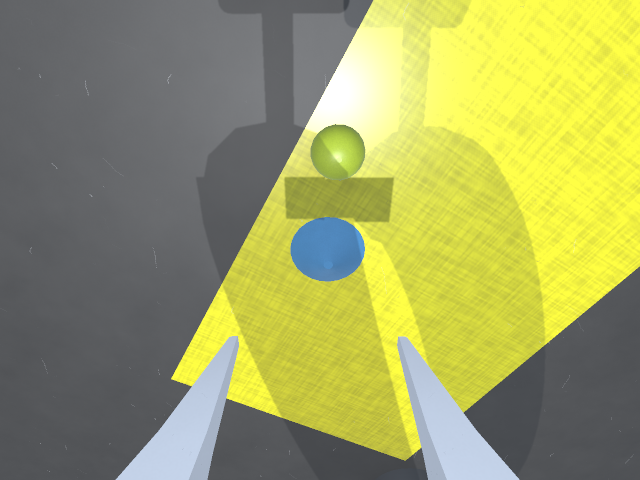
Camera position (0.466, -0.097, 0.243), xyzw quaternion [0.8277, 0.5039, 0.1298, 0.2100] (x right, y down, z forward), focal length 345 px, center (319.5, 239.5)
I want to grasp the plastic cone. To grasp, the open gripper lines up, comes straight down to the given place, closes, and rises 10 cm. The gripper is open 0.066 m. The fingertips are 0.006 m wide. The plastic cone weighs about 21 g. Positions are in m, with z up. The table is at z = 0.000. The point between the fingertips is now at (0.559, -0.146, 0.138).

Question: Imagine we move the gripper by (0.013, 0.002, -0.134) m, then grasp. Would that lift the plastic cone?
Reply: No

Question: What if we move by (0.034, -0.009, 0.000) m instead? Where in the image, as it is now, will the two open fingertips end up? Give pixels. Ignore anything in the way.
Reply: (262, 395) and (405, 395)

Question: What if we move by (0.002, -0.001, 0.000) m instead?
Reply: (238, 344) and (396, 344)

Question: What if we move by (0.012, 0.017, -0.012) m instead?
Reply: (291, 323) and (437, 323)

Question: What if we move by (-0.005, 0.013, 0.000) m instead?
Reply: (259, 320) and (424, 321)

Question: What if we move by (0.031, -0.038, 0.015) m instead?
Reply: (199, 441) and (349, 441)

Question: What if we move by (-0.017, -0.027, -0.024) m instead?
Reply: (181, 299) and (321, 299)

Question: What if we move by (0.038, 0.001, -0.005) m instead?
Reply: (287, 384) and (426, 384)

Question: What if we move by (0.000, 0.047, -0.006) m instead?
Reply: (339, 289) and (504, 290)
